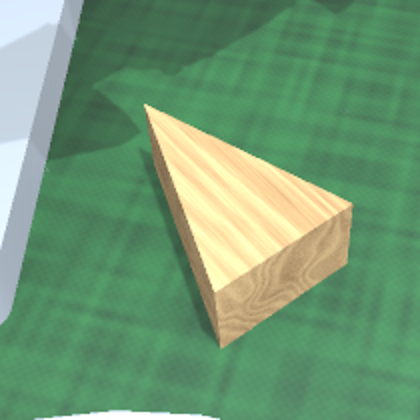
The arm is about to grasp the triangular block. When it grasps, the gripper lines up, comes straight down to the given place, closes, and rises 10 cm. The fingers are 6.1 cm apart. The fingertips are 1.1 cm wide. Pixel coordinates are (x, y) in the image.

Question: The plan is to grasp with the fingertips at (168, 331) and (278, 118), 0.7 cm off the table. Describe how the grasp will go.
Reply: It's held firmly, and lifts cleanly.
